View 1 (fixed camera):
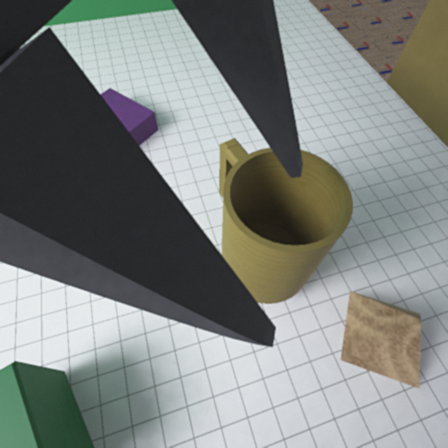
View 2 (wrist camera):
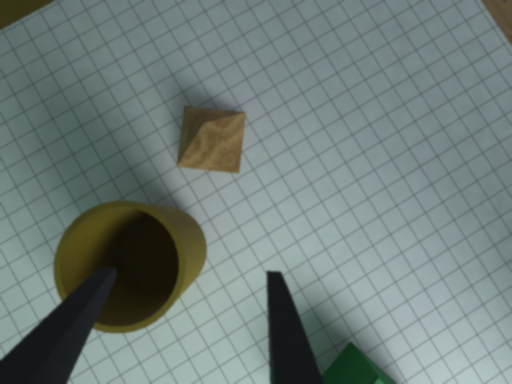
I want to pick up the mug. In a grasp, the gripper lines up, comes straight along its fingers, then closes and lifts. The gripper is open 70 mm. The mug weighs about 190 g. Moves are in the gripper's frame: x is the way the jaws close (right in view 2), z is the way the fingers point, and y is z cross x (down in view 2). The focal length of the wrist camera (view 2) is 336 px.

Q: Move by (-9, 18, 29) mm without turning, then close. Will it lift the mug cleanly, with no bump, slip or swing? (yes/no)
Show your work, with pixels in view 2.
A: Open fingertips: (123, 262) and (247, 265)
Their height above the table: 75 mm
Way in: clear.
The fingers overlap it by 17 mm from their tips.
Width at the pads: 6 mm
Once gripped, the pads press on it head-on.
Weight: about 190 g
Center of mass: (141, 262)
The pads can hold that.
Answer: yes

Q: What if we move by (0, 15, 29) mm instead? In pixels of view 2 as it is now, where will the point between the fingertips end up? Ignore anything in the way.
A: (201, 261)

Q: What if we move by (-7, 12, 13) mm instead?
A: (183, 274)
